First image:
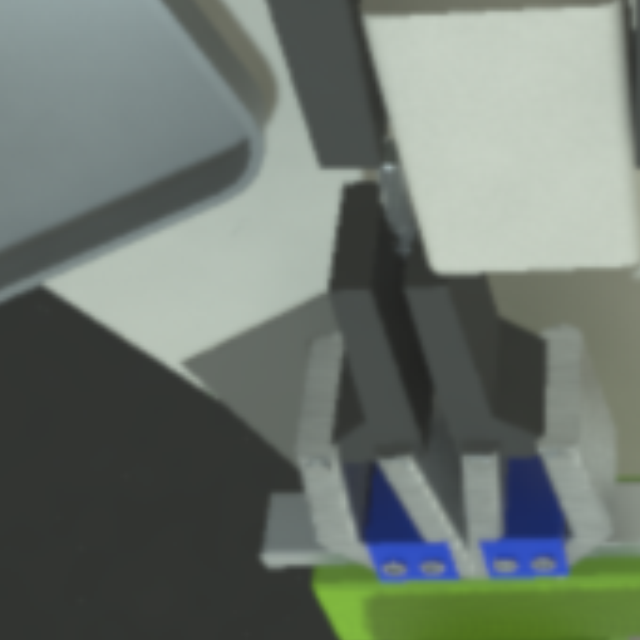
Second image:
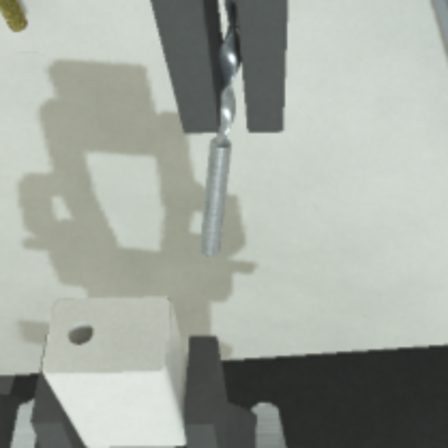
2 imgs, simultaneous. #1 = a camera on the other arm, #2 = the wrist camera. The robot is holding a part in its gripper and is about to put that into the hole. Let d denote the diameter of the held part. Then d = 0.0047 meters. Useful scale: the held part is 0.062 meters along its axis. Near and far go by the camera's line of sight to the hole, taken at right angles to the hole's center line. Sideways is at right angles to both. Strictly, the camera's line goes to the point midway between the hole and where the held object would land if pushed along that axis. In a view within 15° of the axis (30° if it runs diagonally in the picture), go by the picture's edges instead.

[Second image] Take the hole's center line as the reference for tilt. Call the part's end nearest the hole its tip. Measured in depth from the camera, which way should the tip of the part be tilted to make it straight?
Away from the camera
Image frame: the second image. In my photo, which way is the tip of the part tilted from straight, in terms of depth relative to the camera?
Toward the camera
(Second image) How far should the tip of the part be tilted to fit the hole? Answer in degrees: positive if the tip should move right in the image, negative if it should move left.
+16°
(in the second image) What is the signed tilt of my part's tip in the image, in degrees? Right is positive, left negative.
-16°
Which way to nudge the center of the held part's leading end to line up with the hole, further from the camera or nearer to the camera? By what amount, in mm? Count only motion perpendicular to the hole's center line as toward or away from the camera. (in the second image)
6.6 mm nearer
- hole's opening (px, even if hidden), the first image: [586, 208]
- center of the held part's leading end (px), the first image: [389, 152]
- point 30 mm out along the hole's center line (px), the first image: [604, 343]
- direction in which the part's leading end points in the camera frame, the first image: [0.09, -0.22, -0.97]
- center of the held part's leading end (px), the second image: [209, 251]
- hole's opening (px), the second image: [80, 333]
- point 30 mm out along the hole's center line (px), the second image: [46, 259]
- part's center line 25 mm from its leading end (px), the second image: [219, 154]
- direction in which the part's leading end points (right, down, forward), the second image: [-0.14, 0.85, 0.51]
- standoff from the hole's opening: 6.3 mm
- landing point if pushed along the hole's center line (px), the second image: [212, 266]
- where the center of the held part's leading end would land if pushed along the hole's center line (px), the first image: [380, 121]
